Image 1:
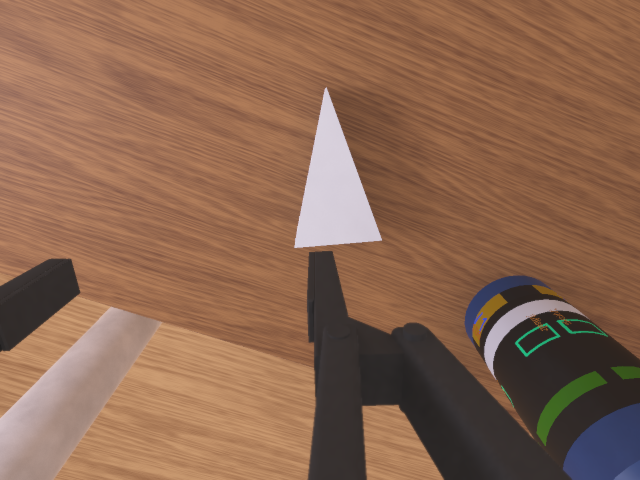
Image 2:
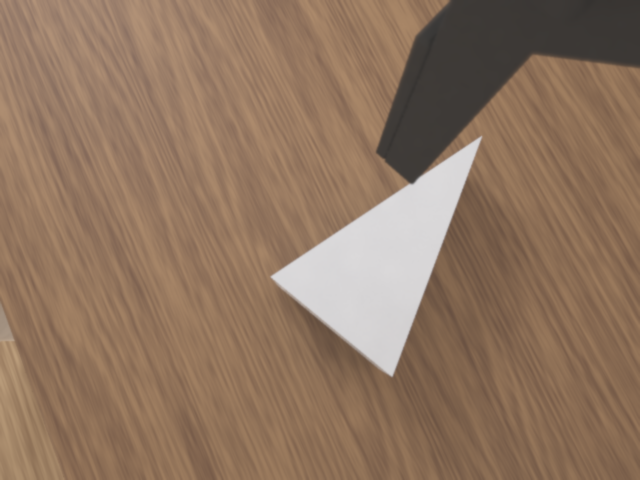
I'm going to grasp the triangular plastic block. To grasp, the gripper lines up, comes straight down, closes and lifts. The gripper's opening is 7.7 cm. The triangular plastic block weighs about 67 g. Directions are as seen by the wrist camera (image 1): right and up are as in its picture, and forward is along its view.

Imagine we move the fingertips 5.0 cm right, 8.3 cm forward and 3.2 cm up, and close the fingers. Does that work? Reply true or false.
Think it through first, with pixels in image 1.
Open fingertips: (263, 203) and (403, 199)
Their height above the table: 4.0 cm
Way in: clear.
Between the pads: nothing. They close 0.7 cm short of it.
Answer: false

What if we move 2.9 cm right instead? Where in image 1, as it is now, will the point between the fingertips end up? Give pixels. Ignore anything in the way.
(280, 272)

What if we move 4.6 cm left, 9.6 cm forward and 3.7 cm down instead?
(170, 322)
